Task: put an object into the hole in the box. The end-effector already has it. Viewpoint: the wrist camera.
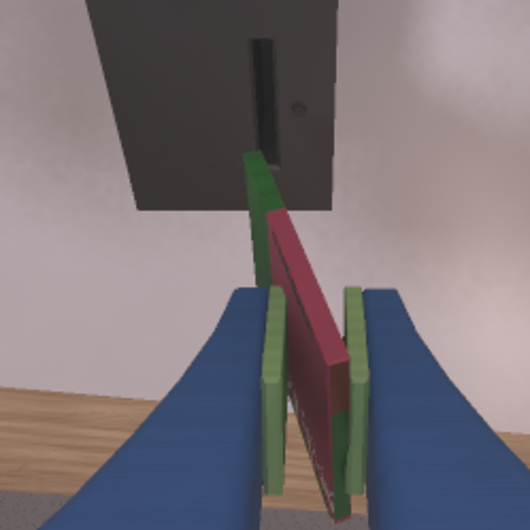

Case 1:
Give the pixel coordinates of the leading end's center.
(258, 228)

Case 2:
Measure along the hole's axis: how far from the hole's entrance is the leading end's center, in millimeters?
17.1 mm

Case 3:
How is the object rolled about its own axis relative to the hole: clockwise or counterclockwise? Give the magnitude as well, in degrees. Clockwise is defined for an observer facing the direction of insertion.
0 deg

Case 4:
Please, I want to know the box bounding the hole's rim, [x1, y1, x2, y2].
[251, 41, 277, 167]

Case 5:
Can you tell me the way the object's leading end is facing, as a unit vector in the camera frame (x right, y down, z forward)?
[-0.31, -0.49, 0.81]

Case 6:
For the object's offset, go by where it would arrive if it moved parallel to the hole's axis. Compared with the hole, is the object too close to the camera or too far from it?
Too far

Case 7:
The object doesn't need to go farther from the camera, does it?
No, it doesn't.

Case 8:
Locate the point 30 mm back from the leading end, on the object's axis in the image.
(333, 430)

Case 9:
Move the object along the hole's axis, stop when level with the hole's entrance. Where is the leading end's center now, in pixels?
(265, 128)

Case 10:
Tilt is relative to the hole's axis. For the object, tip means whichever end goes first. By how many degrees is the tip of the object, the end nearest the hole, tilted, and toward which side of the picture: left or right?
16° to the left

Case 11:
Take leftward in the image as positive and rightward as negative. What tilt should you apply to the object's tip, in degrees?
-16°

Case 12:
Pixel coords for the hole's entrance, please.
(265, 109)

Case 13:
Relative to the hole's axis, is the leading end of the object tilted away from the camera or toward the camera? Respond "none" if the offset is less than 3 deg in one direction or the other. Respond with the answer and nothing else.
away

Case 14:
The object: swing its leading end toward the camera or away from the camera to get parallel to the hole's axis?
toward

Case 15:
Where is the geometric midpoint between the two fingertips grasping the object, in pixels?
(315, 338)

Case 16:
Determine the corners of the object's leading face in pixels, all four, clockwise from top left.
(243, 152), (260, 149), (272, 295), (257, 299)
